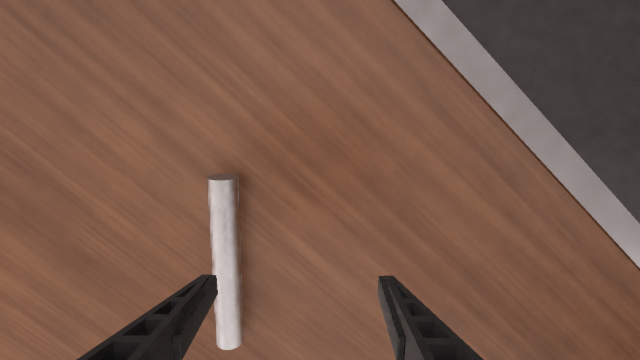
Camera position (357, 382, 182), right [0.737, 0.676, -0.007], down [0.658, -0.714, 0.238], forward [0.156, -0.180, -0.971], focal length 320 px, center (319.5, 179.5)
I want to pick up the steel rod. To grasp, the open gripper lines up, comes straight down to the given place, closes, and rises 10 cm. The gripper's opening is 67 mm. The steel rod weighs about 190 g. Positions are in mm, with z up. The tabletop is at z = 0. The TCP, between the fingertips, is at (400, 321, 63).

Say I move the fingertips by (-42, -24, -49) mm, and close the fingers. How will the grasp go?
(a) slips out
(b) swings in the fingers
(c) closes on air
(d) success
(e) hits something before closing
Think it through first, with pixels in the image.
Open fingertips: (159, 218) and (279, 219)
Their height above the table: 14 mm
Way in: clear.
The fingers overlap it by 3 mm from their tips.
They meet a corner or a slope.
That's too steep for friction to hold.
Answer: a
